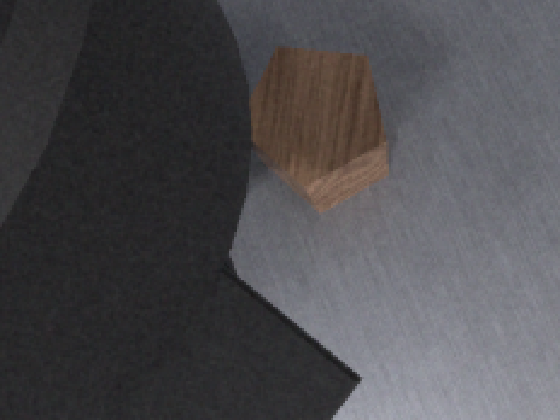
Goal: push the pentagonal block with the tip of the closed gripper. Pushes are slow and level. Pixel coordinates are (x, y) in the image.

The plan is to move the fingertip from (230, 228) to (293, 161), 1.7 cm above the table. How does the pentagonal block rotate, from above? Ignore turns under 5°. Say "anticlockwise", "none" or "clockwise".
none
